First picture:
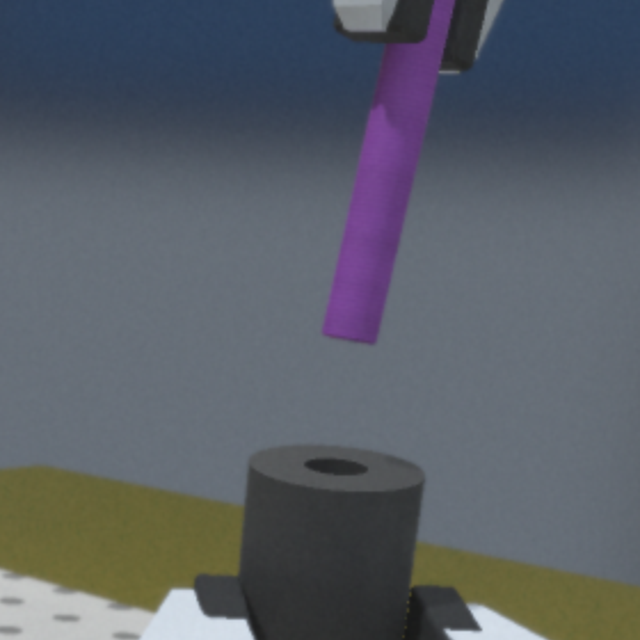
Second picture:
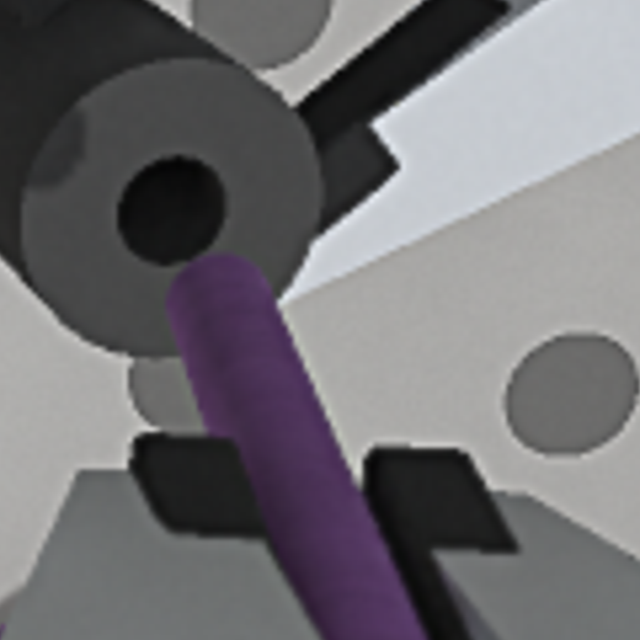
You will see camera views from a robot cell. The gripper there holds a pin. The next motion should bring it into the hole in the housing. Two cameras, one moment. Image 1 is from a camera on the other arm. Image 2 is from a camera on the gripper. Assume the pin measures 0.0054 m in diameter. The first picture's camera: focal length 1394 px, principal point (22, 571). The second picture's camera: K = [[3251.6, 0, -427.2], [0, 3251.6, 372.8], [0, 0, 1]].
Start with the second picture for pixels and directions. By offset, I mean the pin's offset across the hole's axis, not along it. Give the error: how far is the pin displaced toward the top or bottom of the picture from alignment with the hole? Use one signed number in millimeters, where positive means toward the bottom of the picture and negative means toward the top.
+1 mm

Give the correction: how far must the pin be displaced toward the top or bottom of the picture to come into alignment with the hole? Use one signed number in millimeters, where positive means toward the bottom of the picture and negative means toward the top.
-1 mm

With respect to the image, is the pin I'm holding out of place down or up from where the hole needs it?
down

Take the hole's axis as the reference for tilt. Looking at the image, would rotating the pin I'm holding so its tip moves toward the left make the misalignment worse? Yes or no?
No

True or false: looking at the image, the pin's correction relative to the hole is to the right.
True
